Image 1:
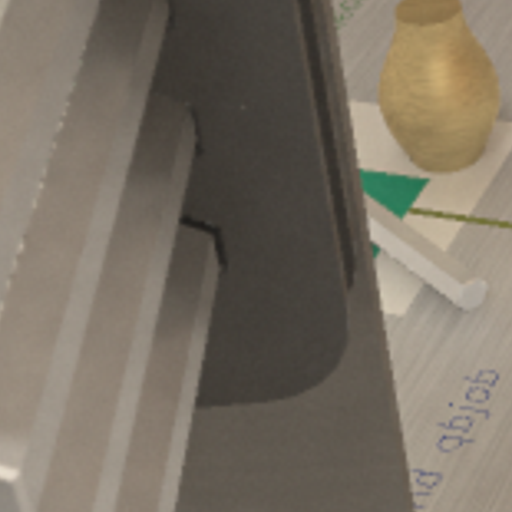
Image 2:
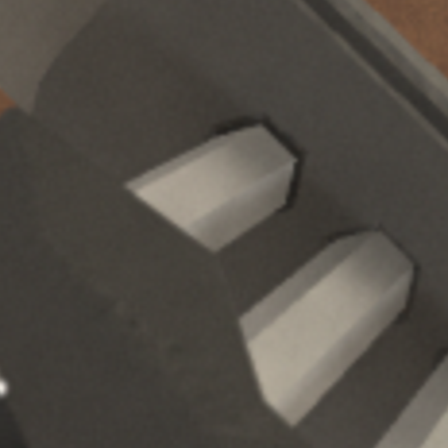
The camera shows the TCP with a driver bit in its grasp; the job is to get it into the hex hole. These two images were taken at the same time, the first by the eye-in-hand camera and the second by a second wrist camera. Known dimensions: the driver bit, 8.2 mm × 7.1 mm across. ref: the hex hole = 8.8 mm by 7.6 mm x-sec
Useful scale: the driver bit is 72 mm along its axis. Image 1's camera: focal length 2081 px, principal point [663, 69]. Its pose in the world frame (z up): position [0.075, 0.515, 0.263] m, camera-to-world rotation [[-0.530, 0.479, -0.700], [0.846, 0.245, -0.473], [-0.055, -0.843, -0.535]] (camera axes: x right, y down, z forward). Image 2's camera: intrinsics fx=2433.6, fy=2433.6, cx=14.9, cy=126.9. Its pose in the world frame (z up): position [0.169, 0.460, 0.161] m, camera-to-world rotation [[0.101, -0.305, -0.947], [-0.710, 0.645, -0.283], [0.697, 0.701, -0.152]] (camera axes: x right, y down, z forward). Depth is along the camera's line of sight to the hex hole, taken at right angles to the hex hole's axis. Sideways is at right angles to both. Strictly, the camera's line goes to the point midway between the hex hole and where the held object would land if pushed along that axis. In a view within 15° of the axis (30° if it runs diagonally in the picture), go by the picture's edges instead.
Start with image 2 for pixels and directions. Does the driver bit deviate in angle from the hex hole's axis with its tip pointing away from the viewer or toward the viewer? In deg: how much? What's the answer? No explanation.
0°
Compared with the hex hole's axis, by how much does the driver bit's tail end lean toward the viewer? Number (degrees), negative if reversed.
0
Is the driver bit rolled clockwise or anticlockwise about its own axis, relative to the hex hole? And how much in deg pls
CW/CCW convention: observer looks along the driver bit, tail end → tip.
0°
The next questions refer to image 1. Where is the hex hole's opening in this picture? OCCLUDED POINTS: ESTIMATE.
[178, 252]
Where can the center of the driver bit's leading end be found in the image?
[178, 252]
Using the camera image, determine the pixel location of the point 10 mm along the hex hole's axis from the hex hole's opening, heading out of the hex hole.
[163, 320]
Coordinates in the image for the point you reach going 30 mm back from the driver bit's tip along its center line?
[130, 473]
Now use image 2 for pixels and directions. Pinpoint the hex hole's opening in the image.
[251, 167]
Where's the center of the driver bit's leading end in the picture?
[252, 169]
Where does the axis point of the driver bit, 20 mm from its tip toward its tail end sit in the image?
[190, 206]
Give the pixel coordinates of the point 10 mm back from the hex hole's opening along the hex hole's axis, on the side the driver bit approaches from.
[222, 184]
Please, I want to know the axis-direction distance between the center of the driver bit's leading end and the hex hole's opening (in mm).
0 mm
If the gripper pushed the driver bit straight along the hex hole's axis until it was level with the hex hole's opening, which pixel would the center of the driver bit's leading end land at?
[252, 169]
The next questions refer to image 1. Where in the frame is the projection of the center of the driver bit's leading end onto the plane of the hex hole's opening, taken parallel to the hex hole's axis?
[178, 251]
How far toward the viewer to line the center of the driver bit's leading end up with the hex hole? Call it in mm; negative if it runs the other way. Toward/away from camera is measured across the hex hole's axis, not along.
0
